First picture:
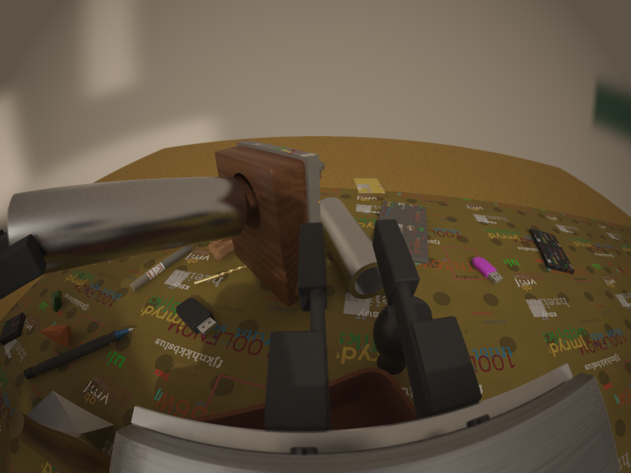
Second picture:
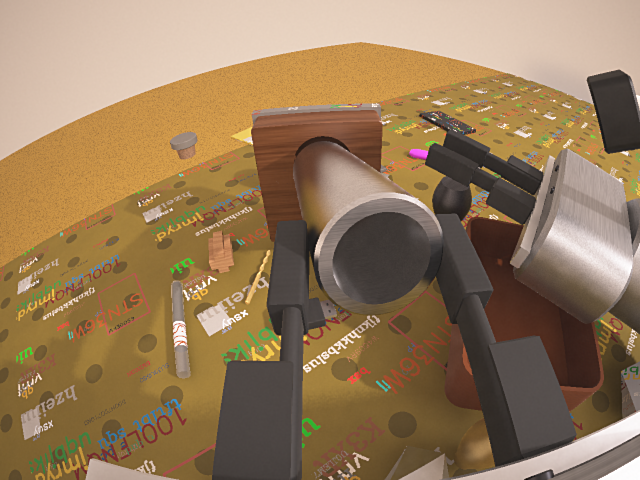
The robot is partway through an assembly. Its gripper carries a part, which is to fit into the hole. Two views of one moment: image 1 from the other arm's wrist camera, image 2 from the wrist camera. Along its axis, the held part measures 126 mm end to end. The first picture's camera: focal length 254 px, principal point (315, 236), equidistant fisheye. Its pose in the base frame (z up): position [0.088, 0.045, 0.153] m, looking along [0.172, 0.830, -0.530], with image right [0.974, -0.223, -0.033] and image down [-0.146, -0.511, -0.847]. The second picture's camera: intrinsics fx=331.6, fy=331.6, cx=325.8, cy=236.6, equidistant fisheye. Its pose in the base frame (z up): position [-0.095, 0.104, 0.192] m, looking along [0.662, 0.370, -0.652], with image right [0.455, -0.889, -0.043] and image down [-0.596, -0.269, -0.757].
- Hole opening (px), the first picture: (245, 201)
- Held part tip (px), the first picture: (229, 207)
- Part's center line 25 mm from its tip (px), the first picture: (193, 210)
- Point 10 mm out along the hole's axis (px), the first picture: (231, 206)
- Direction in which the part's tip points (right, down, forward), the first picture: [0.63, -0.14, 0.76]
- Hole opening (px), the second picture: (323, 162)
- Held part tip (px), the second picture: (323, 171)
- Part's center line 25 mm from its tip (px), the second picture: (329, 179)
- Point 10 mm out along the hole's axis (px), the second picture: (323, 170)
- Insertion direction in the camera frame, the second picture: [-0.02, -0.65, 0.76]
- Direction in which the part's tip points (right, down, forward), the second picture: [-0.14, -0.38, 0.91]
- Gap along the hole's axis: 0.0112 m
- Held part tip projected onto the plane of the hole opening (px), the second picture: (323, 162)
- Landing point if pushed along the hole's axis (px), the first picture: (245, 201)
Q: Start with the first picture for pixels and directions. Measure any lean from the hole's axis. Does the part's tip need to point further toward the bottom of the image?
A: No
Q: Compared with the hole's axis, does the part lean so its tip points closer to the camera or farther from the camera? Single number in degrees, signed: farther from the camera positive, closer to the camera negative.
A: 14.5
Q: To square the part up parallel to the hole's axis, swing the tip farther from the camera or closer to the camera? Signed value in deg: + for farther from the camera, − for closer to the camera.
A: -14.5
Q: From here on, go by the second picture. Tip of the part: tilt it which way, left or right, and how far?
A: 7.2° to the right
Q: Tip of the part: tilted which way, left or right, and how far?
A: 7.2° to the left
